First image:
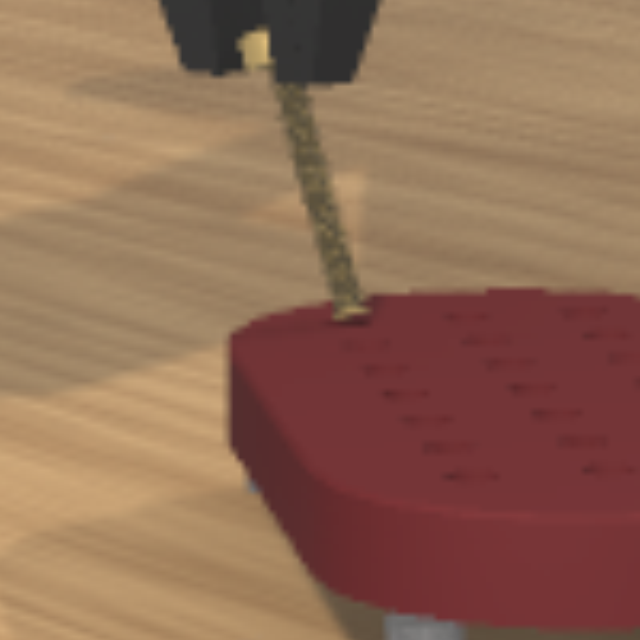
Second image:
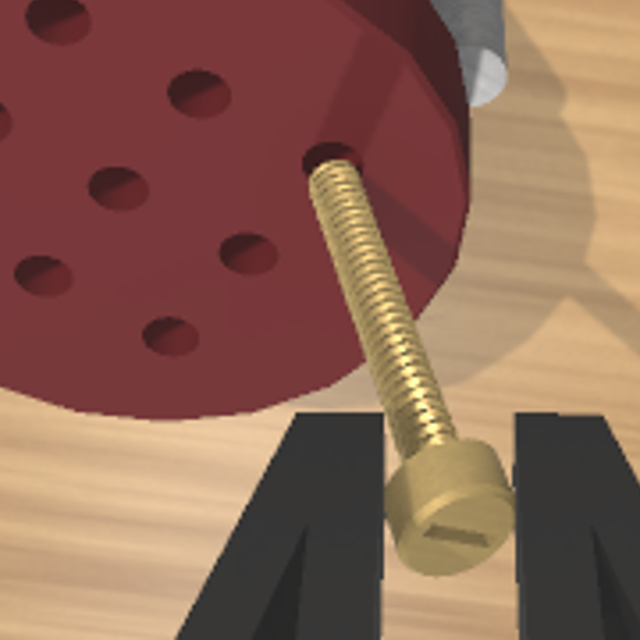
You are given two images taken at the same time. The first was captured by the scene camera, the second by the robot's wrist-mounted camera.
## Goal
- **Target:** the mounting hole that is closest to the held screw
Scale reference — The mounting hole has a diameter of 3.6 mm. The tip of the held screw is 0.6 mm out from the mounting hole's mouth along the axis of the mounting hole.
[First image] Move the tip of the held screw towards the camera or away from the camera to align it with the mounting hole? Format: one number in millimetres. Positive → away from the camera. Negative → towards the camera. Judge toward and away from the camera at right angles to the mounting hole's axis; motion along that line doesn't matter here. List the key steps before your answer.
The first image: tip at (351, 314), mounting hole at (347, 323)
The second image: tip at (332, 178), mounting hole at (332, 165)
Let g be the gap along the axis, d the offset away from the first image's camera, and s the offset to the right in the first image
s ≈ 0.3 mm
In the first image it looks 0.6 mm out along the axis: 0.98 g + 0.19 d = 0.6
In the second image it looks 0.0 mm across the axis (right is positive): 0.78 d - 0.62 s = 0.0
Solving: g = 0.6 mm, d = 0.2 mm
Answer: -0.2
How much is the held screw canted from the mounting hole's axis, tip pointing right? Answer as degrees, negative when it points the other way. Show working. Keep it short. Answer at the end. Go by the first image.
Tip at (351, 314)
10 mm back along its center line: (317, 187)
If it were straight, that would be at (349, 184)
The difference has a component of 32.1 px left
At about 13.19 px/mm, that's 32.1 / 13.19 = 2.4 mm
Its tail end leans asin(2.4 / 10) = 14° that way, so its tip points right
Answer: 14
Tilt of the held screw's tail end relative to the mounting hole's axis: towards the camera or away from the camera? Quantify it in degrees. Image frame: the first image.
13 degrees away
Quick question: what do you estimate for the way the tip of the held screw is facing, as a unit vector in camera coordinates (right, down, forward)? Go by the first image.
[0.26, 0.96, -0.09]
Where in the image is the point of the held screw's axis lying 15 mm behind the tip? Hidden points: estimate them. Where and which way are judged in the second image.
(409, 393)
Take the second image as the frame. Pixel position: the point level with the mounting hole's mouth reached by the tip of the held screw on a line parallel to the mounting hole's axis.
(332, 170)
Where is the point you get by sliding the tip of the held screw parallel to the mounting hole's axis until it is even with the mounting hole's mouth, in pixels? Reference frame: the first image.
(351, 322)
